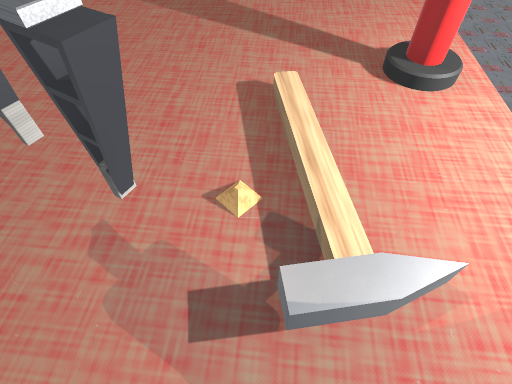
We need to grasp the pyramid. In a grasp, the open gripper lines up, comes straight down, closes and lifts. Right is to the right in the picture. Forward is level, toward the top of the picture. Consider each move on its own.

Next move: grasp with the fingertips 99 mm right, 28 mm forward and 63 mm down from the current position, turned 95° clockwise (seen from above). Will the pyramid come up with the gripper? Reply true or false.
false

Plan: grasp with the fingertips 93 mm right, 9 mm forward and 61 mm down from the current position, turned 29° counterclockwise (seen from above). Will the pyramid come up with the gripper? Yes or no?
No
